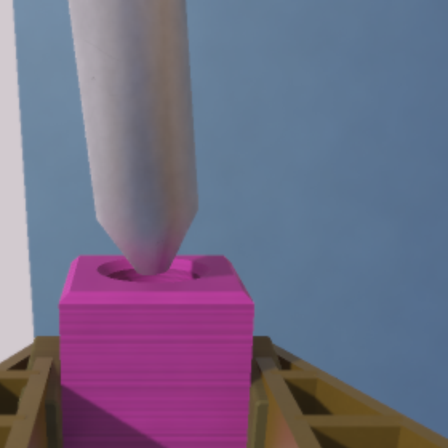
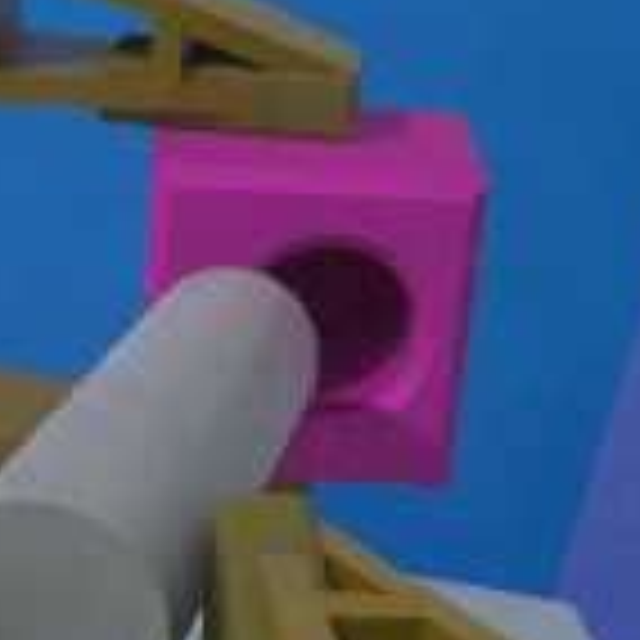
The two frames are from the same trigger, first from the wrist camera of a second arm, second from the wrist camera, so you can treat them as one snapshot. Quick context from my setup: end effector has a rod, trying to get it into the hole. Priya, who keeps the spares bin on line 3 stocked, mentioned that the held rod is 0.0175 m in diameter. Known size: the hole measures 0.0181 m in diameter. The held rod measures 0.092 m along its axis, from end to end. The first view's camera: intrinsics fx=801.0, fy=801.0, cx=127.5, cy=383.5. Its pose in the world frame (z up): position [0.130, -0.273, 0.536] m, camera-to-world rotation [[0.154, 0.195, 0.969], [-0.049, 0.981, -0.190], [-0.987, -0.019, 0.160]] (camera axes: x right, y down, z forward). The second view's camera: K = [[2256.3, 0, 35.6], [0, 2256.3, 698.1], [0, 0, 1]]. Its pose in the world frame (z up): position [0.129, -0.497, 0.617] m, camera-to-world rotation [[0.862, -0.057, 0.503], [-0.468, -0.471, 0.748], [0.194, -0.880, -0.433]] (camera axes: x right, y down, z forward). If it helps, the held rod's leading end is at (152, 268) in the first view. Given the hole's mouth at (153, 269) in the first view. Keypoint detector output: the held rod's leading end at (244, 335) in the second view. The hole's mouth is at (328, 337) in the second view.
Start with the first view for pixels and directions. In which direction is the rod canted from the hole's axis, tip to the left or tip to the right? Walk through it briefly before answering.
Tip at (152, 268)
30 mm back along its center line: (135, 91)
If it were straight, that would be at (154, 87)
The difference has a component of 18.5 px to the left
At about 6.23 px/mm, that's 18.5 / 6.23 = 3.0 mm
Its rear end leans asin(3.0 / 30) = 6° that way, so its tip points to the right
=> Right

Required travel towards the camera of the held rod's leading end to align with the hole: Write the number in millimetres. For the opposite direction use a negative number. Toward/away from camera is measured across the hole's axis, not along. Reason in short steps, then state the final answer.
The first view: tip at (152, 268), hole at (153, 269)
The second view: tip at (244, 335), hole at (328, 337)
Let g be the gap along the axis, d the offset away from the first view's camera, and s the offset to the right in the first view
s ≈ -0.2 mm
In the first view it looks 0.1 mm out along the axis: 0.98 g + 0.22 d = 0.1
In the second view it looks -8.3 mm across the axis (right is positive): 0.96 d - 0.28 s = -8.3
Solving: g = 2.1 mm, d = -8.7 mm
=> -8.7

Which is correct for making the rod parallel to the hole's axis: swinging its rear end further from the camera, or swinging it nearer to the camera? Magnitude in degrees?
10 degrees further

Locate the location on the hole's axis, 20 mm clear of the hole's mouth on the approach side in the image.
(155, 159)

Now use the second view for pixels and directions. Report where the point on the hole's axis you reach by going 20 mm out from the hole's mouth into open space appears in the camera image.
(339, 406)

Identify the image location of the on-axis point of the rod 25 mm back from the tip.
(204, 392)

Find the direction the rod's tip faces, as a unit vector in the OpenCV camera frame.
[0.23, -0.35, 0.91]

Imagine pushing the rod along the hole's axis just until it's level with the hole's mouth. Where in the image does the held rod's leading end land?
(243, 328)

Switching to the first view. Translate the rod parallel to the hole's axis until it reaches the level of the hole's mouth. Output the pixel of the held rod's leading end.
(152, 279)

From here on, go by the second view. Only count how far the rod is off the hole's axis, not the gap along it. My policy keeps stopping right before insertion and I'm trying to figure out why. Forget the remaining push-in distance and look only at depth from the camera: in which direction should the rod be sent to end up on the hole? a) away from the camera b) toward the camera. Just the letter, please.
a

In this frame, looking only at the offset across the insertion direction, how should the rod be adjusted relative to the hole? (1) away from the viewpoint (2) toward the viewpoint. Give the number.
1
